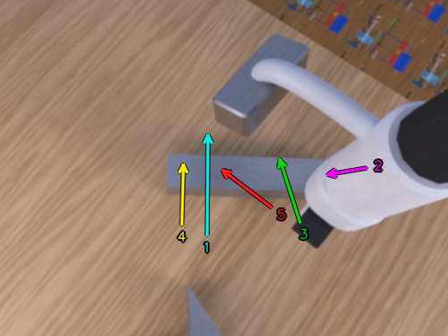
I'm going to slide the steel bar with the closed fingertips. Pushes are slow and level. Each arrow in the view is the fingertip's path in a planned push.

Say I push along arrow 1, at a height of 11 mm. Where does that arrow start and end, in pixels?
From (207, 234) to (208, 135)

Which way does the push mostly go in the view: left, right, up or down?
up

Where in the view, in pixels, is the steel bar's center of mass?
(254, 178)

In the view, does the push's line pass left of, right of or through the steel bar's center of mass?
Left of it

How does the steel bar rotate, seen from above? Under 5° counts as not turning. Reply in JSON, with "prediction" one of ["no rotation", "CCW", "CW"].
{"prediction": "CW"}
